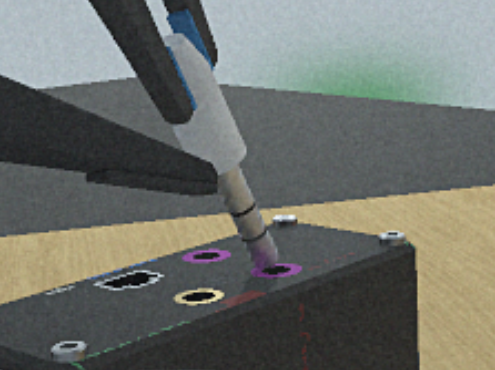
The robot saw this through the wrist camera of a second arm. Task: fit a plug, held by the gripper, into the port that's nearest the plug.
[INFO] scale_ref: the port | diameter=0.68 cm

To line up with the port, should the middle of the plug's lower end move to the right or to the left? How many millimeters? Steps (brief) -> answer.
Tip at [267, 262], port at [276, 270]
Gap along the axis ≈ 1.2 mm
Pushed straight in, it lands at [268, 267]
Its miss has a component of 8.0 px to the left
Scale that way ≈ 4.34 px/mm
Offset = 8.0 / 4.34 = 1.8 mm
Final answer: Right, 1.8 mm
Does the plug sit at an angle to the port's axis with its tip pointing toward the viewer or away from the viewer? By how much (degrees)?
Away, 22 deg
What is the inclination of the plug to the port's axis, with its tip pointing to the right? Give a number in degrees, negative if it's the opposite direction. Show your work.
Tip at [267, 262]
50 mm back along its center line: [182, 79]
If it were straight, that would be at [250, 40]
The difference has a component of 68.4 px to the left
At about 4.81 px/mm, that's 68.4 / 4.81 = 14.2 mm
Its top leans asin(14.2 / 50) = 16° that way, so its tip points to the right
Final answer: 16
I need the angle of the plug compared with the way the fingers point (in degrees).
0 deg
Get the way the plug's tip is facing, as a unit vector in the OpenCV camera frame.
[0.29, 0.69, 0.66]
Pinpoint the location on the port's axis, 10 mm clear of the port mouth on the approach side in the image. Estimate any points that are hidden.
[273, 228]
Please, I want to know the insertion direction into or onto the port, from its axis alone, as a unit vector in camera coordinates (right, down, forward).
[0.05, 0.94, 0.34]
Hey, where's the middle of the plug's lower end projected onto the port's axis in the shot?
[275, 265]
